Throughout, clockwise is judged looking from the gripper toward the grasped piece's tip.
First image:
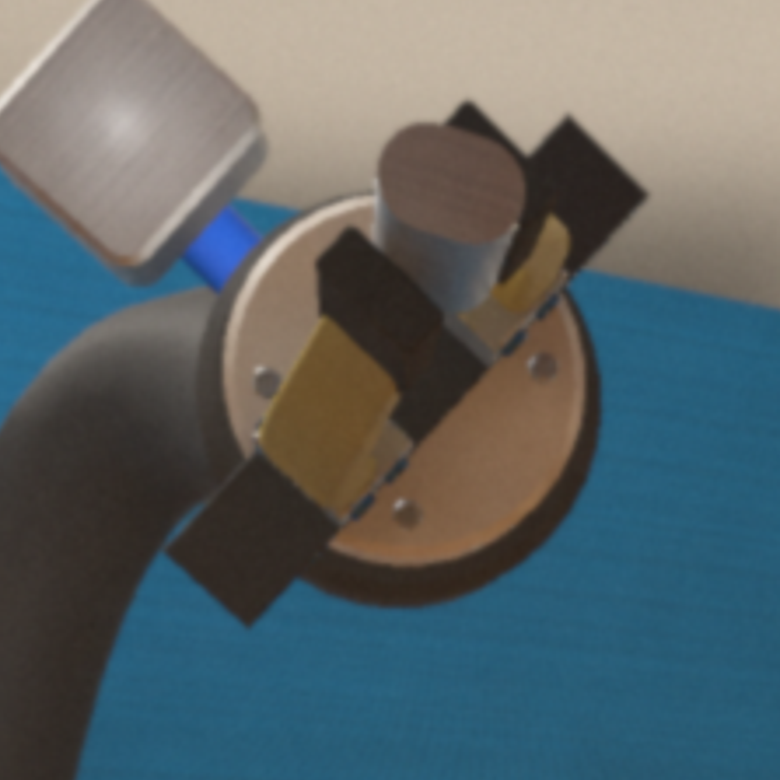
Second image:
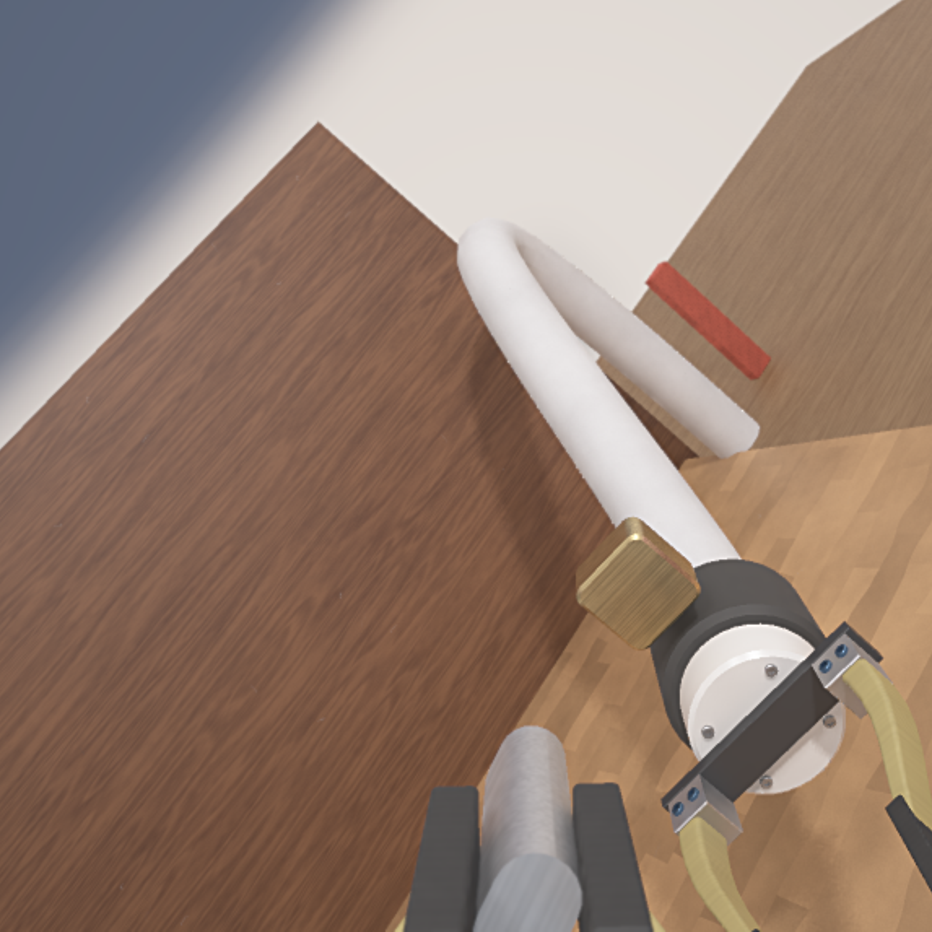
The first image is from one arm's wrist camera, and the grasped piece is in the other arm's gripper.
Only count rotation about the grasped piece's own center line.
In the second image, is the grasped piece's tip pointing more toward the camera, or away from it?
away

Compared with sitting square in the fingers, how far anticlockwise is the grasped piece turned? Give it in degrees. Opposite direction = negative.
-27

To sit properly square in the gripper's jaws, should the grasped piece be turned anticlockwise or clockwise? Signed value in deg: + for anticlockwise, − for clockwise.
27
